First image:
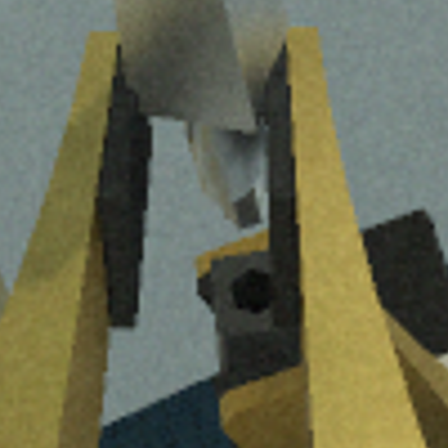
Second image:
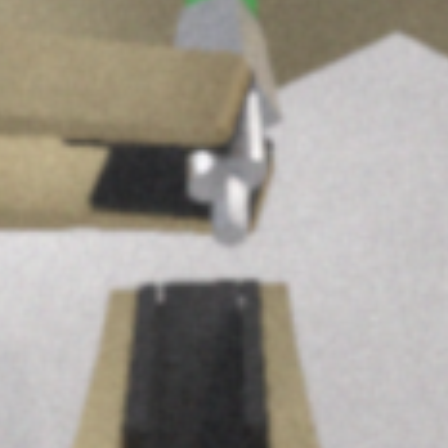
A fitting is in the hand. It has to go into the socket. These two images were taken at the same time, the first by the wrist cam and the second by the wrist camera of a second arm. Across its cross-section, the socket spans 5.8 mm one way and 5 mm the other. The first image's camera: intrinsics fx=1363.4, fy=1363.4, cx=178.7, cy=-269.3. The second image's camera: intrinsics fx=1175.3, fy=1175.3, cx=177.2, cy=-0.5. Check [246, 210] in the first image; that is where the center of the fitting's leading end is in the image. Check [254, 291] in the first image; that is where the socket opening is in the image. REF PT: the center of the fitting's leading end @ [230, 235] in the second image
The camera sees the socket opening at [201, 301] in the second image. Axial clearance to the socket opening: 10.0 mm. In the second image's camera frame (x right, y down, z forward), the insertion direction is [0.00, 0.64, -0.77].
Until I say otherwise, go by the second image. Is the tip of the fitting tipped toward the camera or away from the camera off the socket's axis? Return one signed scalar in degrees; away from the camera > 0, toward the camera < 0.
-6
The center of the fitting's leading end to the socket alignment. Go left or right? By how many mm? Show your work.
Tip at [230, 235], socket at [201, 301]
Gap along the axis ≈ 10.0 mm
Pushed straight in, it lands at [233, 299]
Its miss has a component of 31.5 px right
Scale that way ≈ 8.03 px/mm
Offset = 31.5 / 8.03 = 3.9 mm
So: 3.9 mm left
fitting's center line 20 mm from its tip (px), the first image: [220, 103]
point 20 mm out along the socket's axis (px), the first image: [249, 189]
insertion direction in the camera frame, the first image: [0.06, 0.78, 0.62]
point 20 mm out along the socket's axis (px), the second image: [199, 180]
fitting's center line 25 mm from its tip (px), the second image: [225, 114]
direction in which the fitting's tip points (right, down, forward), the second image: [-0.01, 0.56, -0.83]
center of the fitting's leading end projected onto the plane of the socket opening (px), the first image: [249, 259]
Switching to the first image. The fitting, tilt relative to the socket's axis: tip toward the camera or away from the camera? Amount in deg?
1° away
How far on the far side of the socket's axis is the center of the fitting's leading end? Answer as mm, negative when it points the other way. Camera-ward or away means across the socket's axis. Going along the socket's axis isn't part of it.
+3.9
